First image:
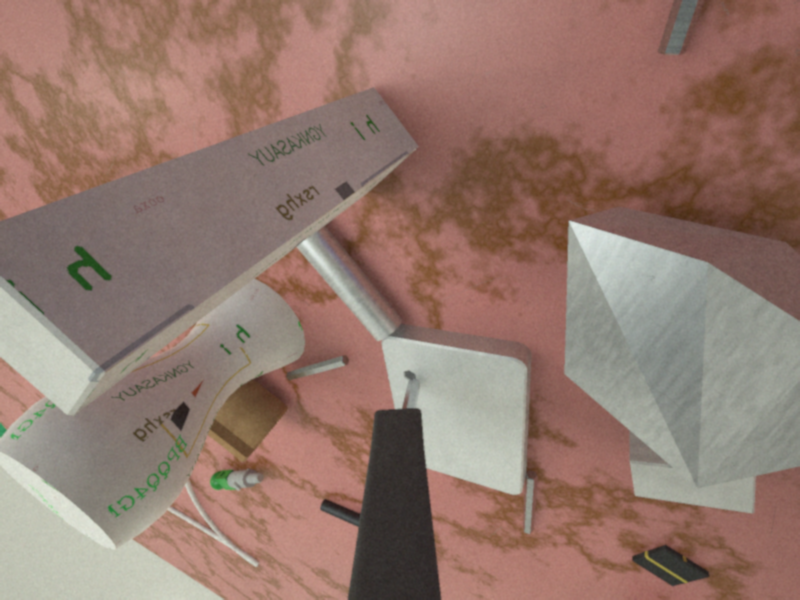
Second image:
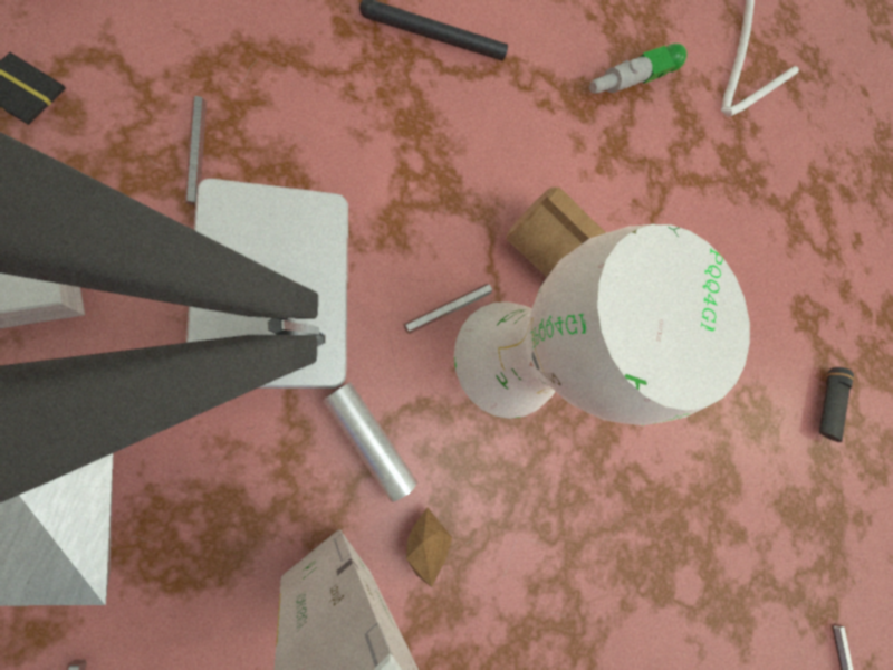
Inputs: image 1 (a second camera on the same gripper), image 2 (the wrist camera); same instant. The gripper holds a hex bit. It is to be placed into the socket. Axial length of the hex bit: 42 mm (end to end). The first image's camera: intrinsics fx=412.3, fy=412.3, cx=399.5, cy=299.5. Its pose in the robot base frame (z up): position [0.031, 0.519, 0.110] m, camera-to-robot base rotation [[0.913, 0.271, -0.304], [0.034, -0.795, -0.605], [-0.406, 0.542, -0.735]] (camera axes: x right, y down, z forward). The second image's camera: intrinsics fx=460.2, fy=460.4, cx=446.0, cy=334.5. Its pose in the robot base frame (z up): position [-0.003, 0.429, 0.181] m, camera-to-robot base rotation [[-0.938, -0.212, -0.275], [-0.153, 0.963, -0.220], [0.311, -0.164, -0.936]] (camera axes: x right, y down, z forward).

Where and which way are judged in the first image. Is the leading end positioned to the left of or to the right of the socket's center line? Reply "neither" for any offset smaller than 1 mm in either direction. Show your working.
Leading end at [414, 383], socket at [409, 375]
Gap along the axis ≈ 0.7 mm
Pushed straight in, it lands at [415, 381]
Its miss has a component of 7.4 px to the right
Scale that way ≈ 2.64 px/mm
Offset = 7.4 / 2.64 = 2.8 mm
=> right

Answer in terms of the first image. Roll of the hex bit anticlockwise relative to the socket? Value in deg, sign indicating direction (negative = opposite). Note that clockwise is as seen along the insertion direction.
4

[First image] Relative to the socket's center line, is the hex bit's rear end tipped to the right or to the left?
right

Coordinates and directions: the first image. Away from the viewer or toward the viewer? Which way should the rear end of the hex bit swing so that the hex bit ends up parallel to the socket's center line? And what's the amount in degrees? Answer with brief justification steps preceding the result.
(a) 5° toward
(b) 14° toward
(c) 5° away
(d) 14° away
Leading end at [414, 383]
10 mm back along its center line: [410, 400]
If it were straight, that would be at [403, 402]
The difference has a component of 4.1 px toward the viewer
At about 1.67 px/mm, that's 4.1 / 1.67 = 2.5 mm
Its rear end leans asin(2.5 / 10) = 14° that way, so its leading end points away from the viewer
=> d

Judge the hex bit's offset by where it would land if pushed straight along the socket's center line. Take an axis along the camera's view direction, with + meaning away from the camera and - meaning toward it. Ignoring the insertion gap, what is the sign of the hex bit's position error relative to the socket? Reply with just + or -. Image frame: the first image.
+

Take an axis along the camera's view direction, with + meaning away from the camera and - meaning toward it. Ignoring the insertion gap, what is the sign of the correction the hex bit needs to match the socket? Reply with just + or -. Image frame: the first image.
-
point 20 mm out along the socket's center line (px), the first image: [387, 415]
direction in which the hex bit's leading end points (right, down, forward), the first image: [0.16, -0.44, 0.89]
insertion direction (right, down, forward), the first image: [0.41, -0.54, 0.74]
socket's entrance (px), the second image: [318, 338]
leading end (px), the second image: [313, 331]
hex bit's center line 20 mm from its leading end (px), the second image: [298, 328]
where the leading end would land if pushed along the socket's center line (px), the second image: [313, 331]
